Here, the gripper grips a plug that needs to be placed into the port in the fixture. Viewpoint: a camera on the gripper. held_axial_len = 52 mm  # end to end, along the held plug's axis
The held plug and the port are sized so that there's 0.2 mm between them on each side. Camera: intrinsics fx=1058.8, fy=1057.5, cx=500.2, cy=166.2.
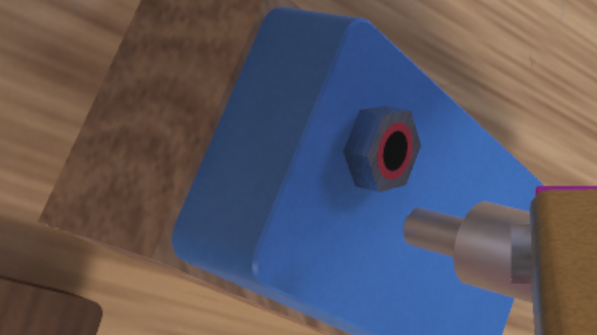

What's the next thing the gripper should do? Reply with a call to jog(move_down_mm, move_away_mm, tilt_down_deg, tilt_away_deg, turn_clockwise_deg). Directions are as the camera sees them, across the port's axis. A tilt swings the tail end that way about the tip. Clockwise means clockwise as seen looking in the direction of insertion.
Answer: jog(-9.7, 0.8, 0, 0, 0)
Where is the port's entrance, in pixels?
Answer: (395, 151)
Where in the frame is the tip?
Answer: (410, 225)
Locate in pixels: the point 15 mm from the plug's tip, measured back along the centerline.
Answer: (502, 249)
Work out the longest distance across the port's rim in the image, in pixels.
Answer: 41 px
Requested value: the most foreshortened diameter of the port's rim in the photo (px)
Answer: 24 px
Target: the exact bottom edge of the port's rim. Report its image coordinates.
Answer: (390, 170)
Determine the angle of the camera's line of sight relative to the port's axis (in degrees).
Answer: 55°
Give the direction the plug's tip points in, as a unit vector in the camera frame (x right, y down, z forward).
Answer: [-0.85, -0.19, 0.49]
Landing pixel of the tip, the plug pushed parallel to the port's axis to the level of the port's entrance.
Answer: (376, 216)
